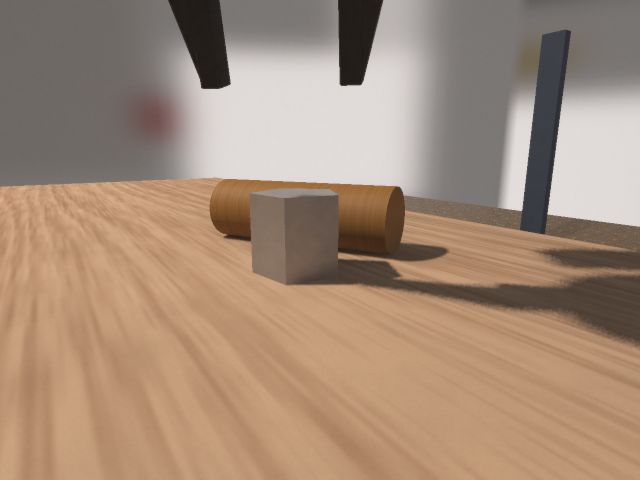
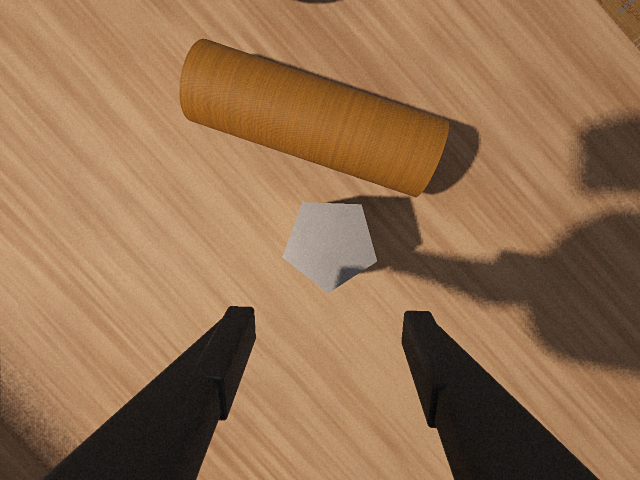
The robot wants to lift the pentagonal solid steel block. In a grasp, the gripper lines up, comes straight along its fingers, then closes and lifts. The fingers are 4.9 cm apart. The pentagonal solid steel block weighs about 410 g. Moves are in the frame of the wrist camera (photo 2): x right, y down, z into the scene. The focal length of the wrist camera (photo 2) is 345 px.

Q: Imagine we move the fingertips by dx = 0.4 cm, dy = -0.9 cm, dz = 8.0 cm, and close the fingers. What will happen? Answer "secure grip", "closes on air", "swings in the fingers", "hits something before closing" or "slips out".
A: slips out

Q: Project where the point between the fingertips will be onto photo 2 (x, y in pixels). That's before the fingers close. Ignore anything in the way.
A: [331, 273]

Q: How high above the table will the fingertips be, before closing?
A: 0.8 cm

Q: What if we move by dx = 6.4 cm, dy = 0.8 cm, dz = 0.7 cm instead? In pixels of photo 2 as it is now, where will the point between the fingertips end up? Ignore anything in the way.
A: [507, 344]

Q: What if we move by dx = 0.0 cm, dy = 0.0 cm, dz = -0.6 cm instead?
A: [328, 330]
